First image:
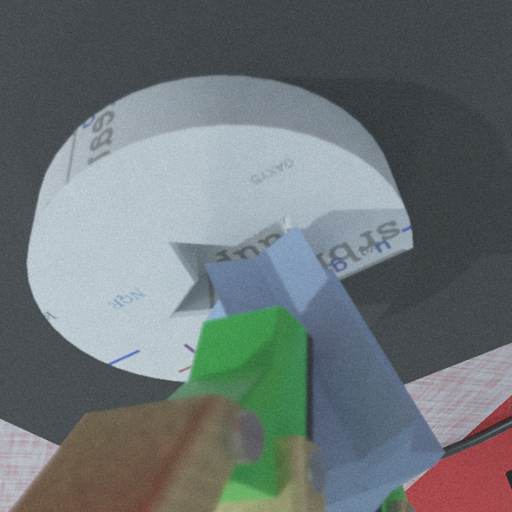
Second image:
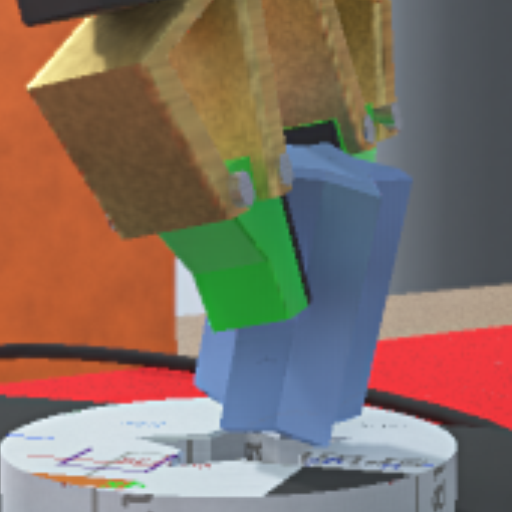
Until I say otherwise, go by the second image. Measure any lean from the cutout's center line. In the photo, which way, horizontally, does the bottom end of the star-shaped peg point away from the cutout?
Left

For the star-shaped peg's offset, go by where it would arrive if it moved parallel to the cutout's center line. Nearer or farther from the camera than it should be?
farther

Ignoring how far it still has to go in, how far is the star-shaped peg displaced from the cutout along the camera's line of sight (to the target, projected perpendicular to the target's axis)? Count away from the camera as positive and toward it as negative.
+1.4 mm

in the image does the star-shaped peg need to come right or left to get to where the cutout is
left

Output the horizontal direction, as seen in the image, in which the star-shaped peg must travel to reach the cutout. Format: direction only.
left

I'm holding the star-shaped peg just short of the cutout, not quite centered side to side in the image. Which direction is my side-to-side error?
Rightward.

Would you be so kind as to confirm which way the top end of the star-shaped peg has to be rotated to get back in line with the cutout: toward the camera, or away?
Away
